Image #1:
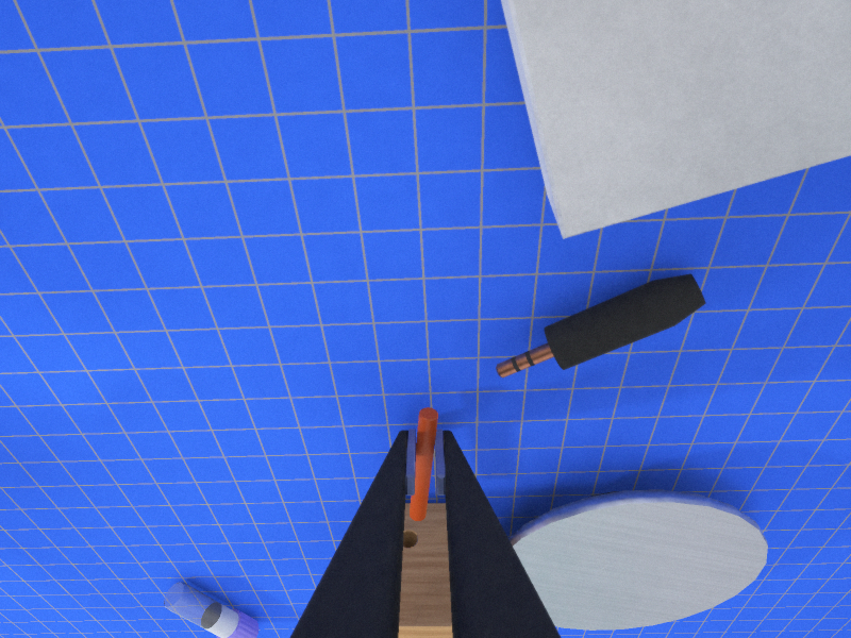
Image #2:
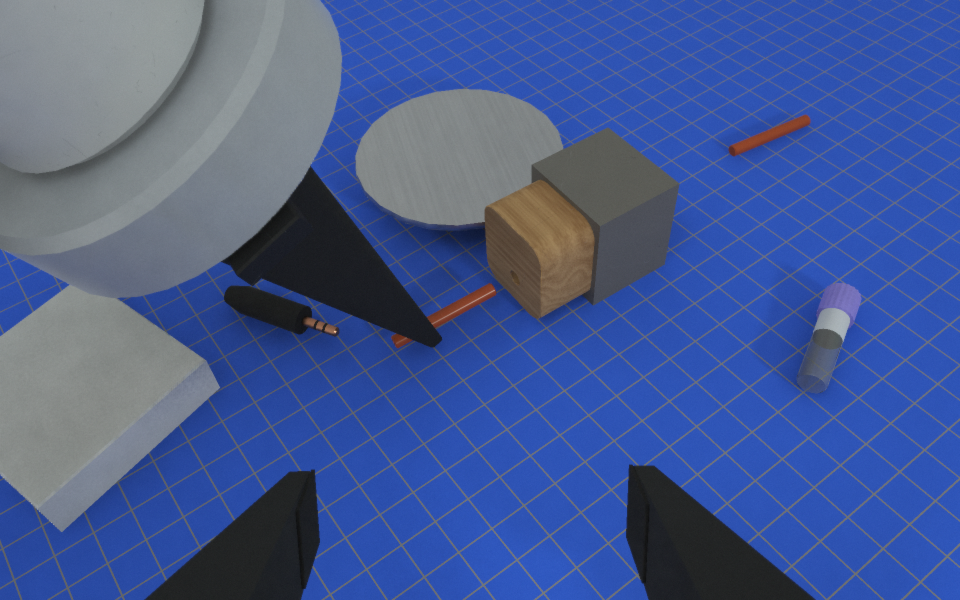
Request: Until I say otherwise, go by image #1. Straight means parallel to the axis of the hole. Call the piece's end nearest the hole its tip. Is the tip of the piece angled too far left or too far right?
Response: Too far left
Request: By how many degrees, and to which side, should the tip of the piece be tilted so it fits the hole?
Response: 5° to the right
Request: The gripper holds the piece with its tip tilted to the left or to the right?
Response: The tip is tilted to the left.
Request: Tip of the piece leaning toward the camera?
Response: Yes
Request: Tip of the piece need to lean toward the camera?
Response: No
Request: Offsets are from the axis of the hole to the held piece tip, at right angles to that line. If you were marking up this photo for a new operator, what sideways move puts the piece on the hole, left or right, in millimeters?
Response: Left, 3 mm
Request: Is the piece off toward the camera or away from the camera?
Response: away from the camera
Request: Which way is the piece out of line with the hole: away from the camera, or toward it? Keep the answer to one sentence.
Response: It is out of line away from the camera.
